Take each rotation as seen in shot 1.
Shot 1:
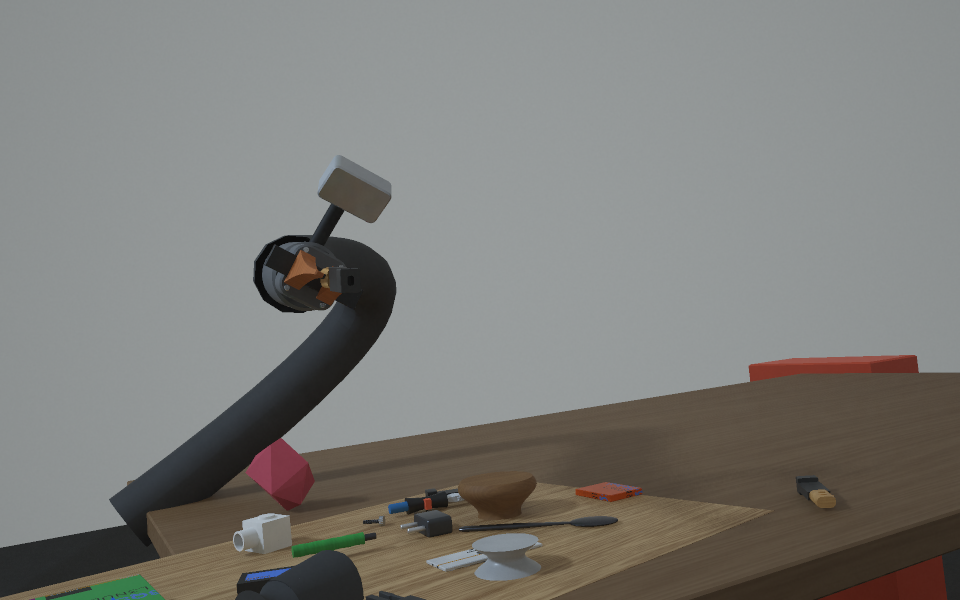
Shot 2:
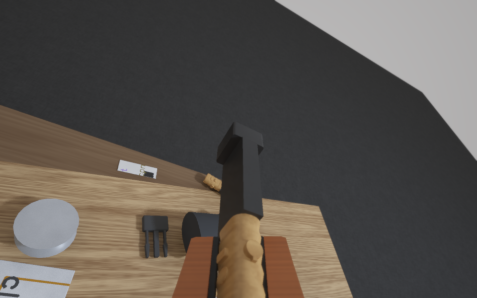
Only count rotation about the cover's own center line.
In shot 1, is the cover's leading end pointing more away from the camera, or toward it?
toward

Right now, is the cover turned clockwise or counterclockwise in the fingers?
counterclockwise
